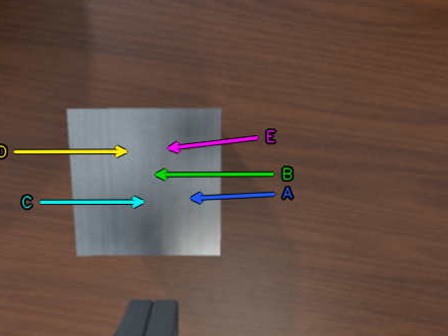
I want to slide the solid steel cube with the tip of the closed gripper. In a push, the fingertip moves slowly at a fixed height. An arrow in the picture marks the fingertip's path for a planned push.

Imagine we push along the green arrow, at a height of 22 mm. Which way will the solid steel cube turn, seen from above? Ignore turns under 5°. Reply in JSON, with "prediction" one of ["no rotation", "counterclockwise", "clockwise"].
{"prediction": "no rotation"}
